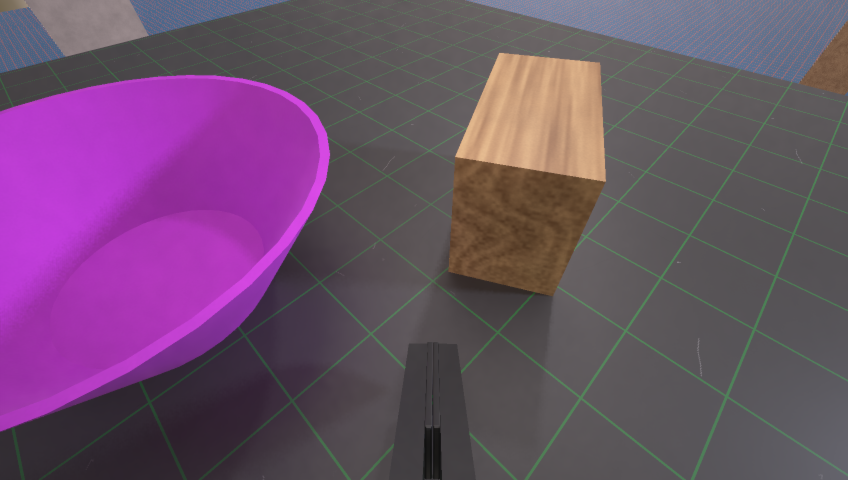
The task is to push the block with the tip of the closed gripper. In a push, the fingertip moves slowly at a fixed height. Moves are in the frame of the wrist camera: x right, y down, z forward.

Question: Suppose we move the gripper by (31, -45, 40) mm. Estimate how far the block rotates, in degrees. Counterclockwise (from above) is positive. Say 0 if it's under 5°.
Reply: 0

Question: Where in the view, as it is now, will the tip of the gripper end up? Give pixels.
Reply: (499, 229)
